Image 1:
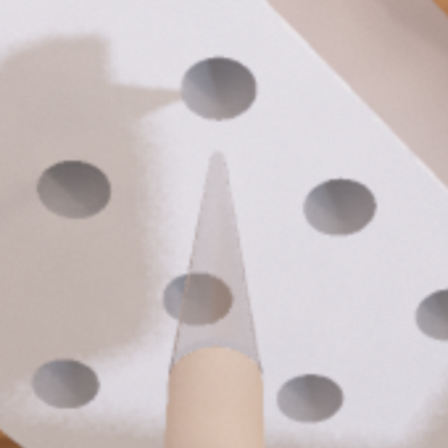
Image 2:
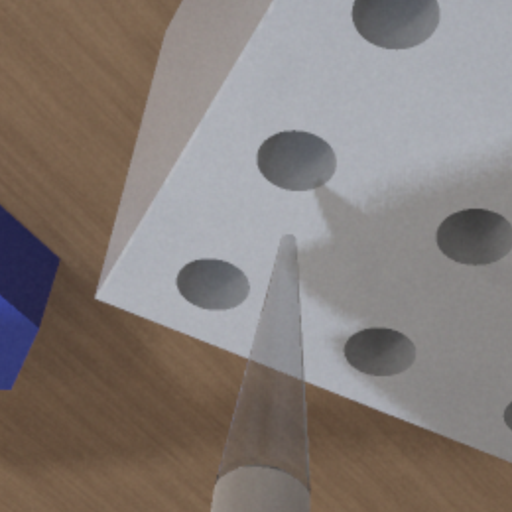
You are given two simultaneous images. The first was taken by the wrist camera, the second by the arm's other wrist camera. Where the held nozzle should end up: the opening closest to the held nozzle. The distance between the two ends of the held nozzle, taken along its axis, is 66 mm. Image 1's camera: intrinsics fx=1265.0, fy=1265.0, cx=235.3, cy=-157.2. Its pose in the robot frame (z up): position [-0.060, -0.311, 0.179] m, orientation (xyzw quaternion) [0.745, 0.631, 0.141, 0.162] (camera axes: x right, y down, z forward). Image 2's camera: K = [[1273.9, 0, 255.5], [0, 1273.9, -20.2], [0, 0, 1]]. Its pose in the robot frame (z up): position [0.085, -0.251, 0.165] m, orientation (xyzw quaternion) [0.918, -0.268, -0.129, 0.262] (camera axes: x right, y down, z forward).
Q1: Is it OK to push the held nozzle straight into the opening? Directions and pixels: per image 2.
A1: Yes. It's lined up and straight, so push it straight in.
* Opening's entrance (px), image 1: [218, 89]
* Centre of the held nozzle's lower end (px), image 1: [217, 156]
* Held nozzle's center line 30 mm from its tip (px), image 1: [215, 380]
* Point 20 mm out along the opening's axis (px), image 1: [217, 205]
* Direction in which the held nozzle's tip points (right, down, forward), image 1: [-0.01, -0.42, 0.91]
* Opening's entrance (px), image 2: [296, 161]
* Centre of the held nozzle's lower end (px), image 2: [288, 239]
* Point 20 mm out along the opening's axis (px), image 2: [282, 296]
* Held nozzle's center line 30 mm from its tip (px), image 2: [262, 494]
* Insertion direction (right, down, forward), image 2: [0.10, -0.55, 0.83]
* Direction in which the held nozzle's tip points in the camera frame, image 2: [0.10, -0.55, 0.83]
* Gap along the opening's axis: 12.2 mm
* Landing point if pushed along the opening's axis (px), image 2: [296, 161]
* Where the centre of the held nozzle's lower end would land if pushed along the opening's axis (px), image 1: [218, 89]
